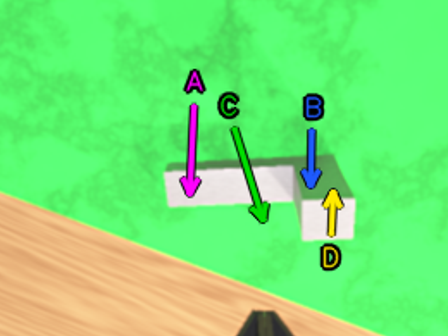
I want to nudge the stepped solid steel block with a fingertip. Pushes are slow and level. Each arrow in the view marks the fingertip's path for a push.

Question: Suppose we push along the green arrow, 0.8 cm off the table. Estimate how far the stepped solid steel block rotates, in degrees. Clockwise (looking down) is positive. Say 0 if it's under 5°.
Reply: -53

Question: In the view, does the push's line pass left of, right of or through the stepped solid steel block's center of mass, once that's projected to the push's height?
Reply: Left of it

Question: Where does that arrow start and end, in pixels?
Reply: From [234, 129] to [263, 219]
